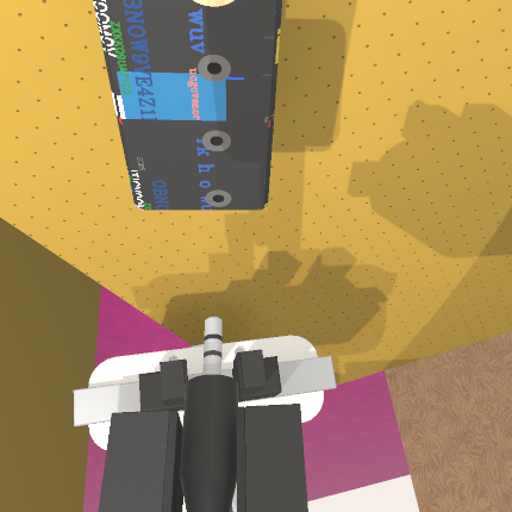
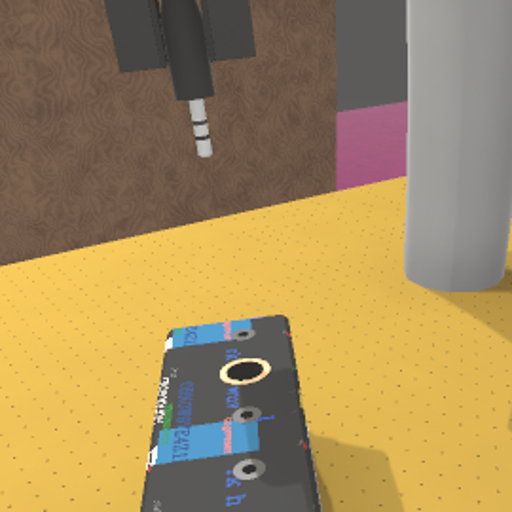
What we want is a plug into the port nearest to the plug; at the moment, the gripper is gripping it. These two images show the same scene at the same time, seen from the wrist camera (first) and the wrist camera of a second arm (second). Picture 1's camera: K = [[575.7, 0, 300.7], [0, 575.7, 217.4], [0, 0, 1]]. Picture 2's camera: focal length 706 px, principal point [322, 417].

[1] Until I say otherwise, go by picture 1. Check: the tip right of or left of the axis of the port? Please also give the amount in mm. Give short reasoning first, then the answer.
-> Tip at [213, 319], port at [214, 68]
Gap along the axis ≈ 80.3 mm
Pushed straight in, it lands at [220, 74]
Its miss has a component of 5.9 px right
Scale that way ≈ 3.51 px/mm
Offset = 5.9 / 3.51 = 1.7 mm
Final answer: right, 1.7 mm

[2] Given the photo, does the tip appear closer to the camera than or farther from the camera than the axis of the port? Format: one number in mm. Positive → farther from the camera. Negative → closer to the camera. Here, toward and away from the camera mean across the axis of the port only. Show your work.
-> Picture 1: tip at [213, 319], port at [214, 68]
Picture 2: tip at [205, 156], port at [246, 415]
Let g be the gap along the axis, d the offset away from picture 1's camera, and s the offset to the right in picture 1
s ≈ 1.7 mm
In picture 1 it looks 49.2 mm out along the axis: 0.59 g + 0.8 d - 0.01 s = 49.2
In picture 2 it looks 66.3 mm out along the axis: 0.84 g - 0.54 d - 0.07 s = 66.3
Solving: g = 80.5 mm, d = 2.2 mm
Final answer: 2.2
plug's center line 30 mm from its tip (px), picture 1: [209, 475]
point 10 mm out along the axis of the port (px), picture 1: [213, 90]
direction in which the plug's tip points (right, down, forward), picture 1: [-0.07, -0.77, 0.63]
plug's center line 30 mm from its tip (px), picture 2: [181, 21]
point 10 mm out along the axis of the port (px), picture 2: [242, 388]
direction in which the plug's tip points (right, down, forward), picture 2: [0.09, 0.82, 0.56]
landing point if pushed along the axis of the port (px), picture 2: [251, 417]

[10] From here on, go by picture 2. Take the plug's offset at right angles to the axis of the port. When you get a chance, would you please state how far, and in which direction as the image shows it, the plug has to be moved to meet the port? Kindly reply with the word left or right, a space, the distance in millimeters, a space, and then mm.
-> left 1.4 mm
